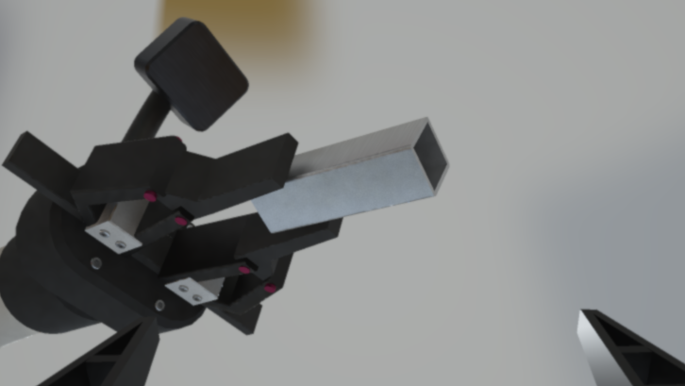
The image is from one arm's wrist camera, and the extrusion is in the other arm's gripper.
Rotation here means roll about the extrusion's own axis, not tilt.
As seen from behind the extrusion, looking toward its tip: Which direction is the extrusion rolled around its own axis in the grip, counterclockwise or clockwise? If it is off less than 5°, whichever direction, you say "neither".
counterclockwise

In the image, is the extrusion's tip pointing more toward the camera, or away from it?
toward
